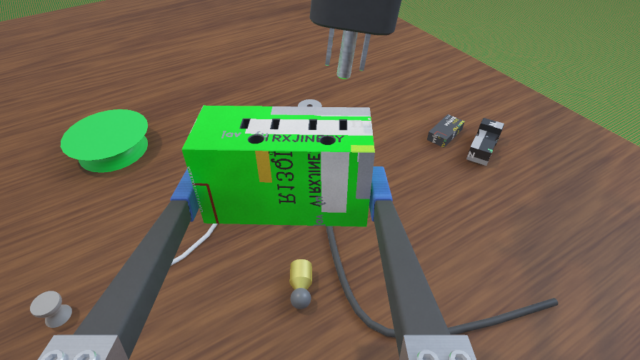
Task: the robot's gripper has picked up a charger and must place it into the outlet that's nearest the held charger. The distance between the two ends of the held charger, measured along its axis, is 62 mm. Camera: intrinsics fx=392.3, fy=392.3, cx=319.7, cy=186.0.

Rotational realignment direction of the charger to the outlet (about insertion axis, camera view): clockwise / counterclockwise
counterclockwise
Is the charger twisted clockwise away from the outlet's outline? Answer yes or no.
Yes
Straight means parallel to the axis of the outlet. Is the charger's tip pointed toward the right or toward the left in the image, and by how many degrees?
Toward the left, 7°
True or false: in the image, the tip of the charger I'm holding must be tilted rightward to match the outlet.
True
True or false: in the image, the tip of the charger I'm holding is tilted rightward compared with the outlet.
False
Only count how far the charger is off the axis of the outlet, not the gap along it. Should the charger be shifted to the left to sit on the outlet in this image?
Yes
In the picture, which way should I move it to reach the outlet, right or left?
left
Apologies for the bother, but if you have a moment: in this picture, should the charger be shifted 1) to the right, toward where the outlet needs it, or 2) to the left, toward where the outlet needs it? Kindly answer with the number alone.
2
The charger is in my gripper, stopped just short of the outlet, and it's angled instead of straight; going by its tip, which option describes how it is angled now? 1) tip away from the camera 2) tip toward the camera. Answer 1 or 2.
2
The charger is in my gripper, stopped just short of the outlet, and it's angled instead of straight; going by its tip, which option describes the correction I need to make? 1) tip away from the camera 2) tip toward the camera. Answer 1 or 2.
1
